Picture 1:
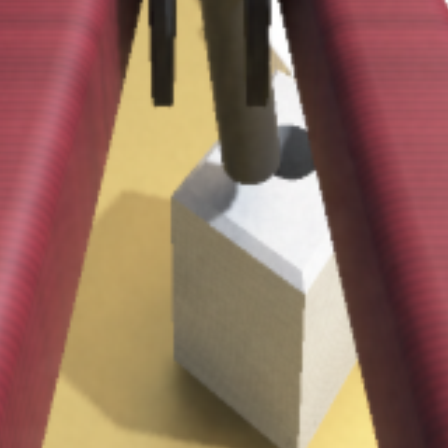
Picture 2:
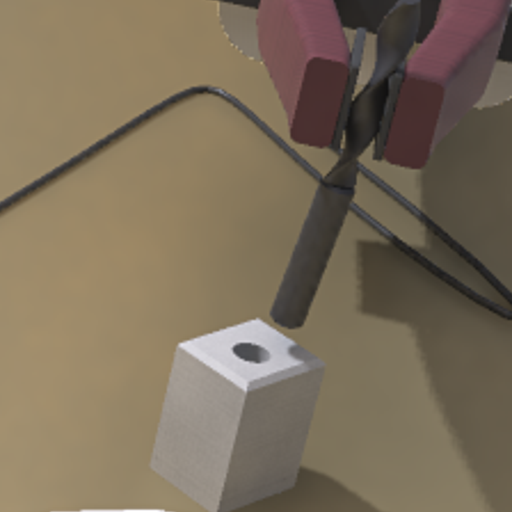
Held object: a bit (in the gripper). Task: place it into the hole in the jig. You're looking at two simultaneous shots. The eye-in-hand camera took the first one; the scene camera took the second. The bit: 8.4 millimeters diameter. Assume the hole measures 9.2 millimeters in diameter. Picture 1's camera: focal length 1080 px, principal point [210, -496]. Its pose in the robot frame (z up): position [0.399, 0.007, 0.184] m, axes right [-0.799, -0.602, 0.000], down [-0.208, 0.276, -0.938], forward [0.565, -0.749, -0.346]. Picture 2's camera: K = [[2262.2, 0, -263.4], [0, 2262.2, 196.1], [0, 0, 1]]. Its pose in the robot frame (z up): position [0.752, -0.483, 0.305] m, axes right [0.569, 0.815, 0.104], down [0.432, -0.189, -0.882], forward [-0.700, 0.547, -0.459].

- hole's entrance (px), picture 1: [289, 151]
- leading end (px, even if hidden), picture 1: [252, 161]
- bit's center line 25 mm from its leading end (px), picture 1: [234, 24]
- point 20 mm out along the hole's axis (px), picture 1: [293, 49]
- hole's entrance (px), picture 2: [251, 352]
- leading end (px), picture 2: [285, 320]
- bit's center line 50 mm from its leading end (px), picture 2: [355, 141]
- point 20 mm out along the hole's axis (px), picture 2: [269, 280]
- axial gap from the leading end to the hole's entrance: 6.8 mm
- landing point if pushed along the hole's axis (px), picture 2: [279, 345]
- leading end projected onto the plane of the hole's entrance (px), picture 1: [251, 196]

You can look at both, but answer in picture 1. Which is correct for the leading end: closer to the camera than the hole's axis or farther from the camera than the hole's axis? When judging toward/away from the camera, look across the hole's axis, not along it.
closer

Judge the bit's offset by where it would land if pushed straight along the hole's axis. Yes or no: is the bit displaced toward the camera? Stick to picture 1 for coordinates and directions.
Yes

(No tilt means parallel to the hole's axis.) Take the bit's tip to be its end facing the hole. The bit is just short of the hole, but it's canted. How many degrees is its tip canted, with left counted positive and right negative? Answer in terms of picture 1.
-6.1°

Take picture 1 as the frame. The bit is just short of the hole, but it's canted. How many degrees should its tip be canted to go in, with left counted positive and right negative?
+6.1°

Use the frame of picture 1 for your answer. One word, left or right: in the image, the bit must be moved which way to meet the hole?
right

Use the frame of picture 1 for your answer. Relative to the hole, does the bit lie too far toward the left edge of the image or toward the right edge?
It lies too far toward the left edge.
